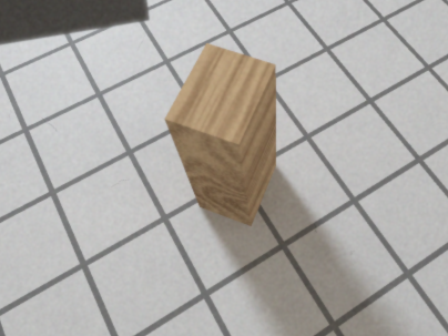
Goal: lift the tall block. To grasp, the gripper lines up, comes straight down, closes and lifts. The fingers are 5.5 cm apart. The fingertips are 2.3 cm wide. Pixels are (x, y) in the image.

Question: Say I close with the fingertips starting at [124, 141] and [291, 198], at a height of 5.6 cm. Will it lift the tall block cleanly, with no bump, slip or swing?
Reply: Yes
